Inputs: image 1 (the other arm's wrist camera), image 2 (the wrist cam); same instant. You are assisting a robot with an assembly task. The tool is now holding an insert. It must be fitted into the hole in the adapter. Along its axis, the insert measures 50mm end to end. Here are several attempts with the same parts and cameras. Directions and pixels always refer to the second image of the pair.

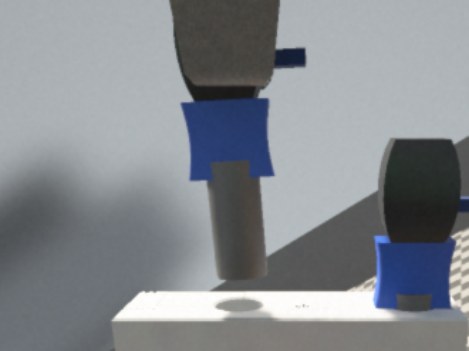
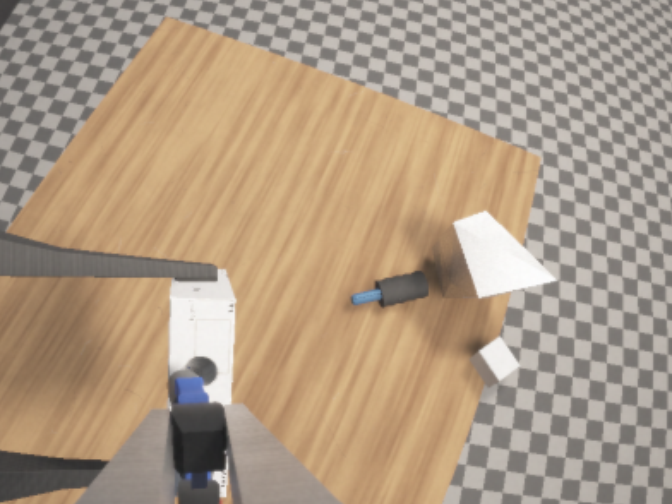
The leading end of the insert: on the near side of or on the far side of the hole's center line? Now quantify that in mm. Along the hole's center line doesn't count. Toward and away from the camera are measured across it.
far side, 1 mm
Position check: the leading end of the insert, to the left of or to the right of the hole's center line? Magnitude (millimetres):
left, 5 mm
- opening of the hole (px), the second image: [200, 372]
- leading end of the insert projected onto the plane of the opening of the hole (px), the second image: [183, 376]

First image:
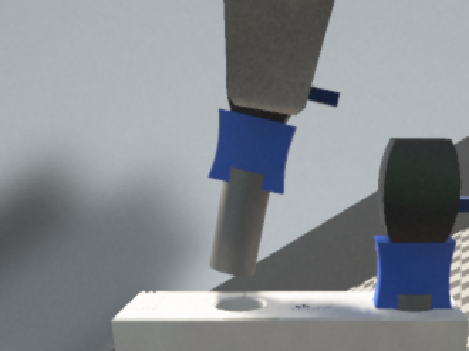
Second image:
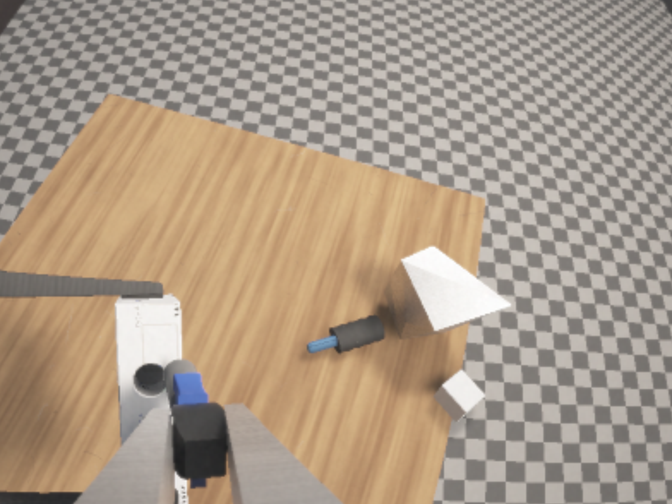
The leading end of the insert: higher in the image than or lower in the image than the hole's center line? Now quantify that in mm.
higher, 3 mm
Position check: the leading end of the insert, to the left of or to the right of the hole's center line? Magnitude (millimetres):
right, 8 mm
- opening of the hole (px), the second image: [150, 380]
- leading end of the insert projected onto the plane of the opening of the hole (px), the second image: [178, 370]

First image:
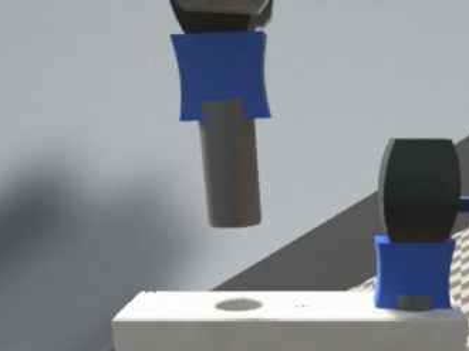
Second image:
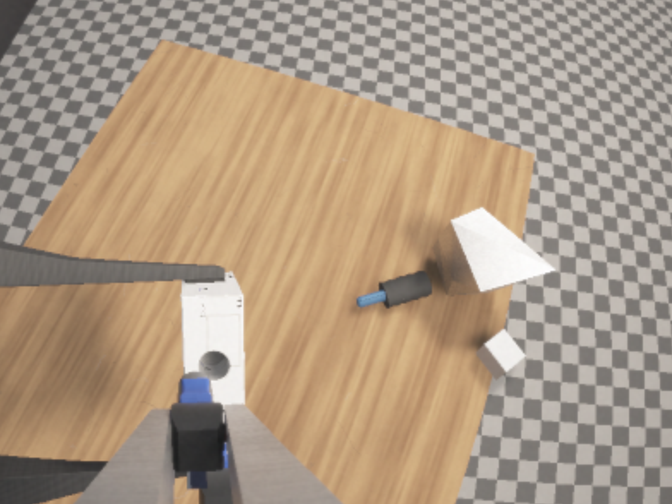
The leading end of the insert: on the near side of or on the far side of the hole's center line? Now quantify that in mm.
0 mm
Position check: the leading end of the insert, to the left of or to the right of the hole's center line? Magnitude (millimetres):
left, 6 mm
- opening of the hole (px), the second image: [213, 366]
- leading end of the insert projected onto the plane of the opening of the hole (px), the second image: [194, 369]

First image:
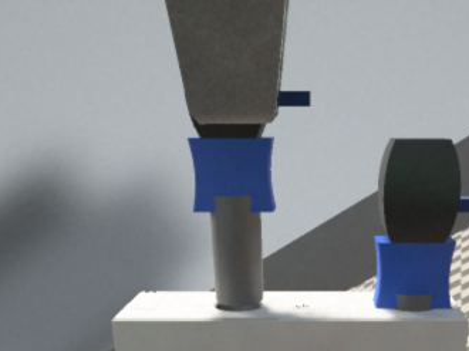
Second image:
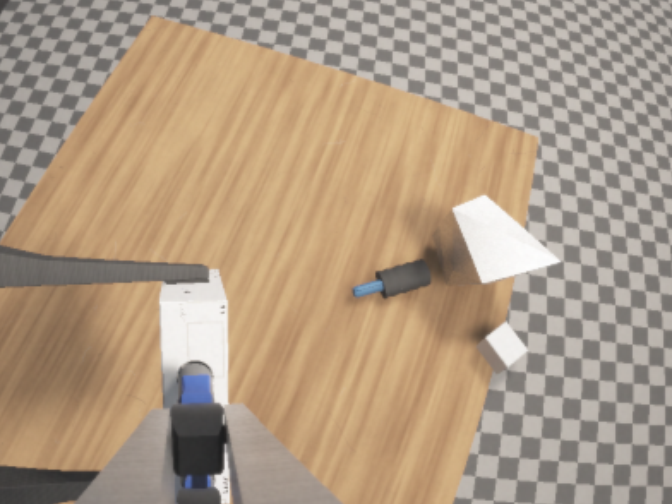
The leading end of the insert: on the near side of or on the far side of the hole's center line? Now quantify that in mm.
0 mm
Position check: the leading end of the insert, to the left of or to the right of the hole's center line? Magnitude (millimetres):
0 mm
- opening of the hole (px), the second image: [195, 377]
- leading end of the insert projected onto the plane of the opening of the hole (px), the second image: [195, 377]

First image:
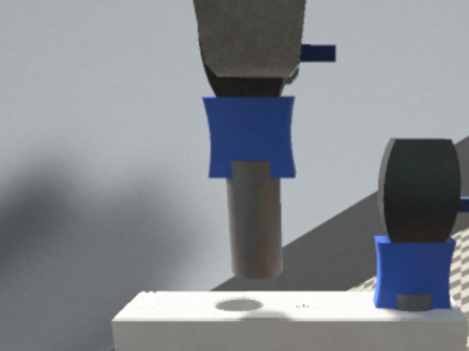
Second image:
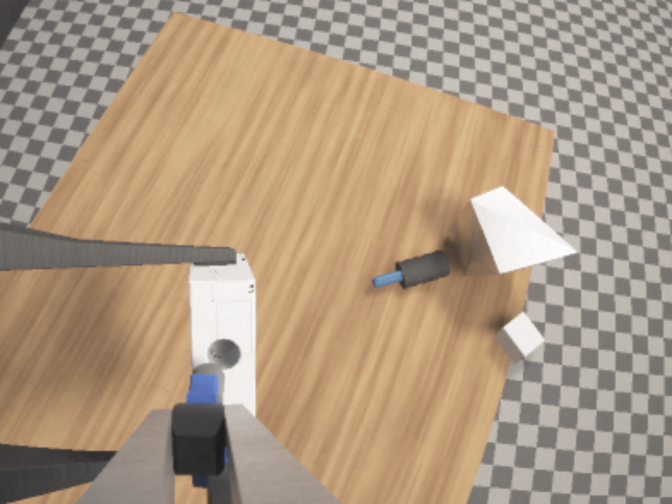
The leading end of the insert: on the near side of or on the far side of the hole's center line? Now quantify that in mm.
far side, 4 mm
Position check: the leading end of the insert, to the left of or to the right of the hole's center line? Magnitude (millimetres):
left, 5 mm
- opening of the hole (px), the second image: [223, 355]
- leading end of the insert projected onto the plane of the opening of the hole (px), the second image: [208, 369]
